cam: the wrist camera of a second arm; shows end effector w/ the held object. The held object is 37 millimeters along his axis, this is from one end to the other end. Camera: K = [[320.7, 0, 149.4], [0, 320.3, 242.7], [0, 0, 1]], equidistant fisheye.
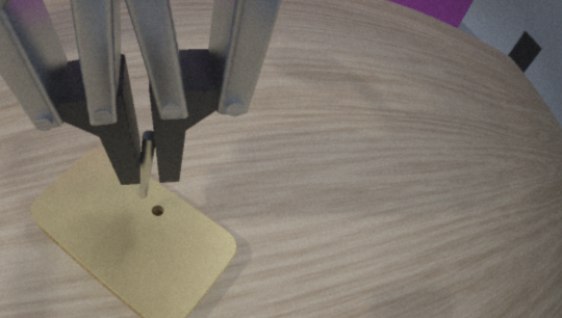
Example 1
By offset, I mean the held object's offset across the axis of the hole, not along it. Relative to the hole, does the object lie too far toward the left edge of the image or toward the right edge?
It lies too far toward the left edge.
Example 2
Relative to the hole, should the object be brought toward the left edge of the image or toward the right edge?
It should be brought toward the right edge.
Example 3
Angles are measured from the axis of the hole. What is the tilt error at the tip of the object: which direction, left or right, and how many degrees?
Left, 5.8°
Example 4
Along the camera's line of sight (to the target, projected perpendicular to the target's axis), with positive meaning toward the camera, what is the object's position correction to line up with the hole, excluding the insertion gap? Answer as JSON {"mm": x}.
{"mm": 1.6}
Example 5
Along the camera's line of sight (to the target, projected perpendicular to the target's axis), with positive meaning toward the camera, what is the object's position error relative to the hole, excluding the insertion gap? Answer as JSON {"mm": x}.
{"mm": -1.6}
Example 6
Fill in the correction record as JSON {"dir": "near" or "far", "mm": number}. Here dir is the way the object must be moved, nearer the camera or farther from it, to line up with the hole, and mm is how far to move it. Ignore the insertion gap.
{"dir": "near", "mm": 1.6}
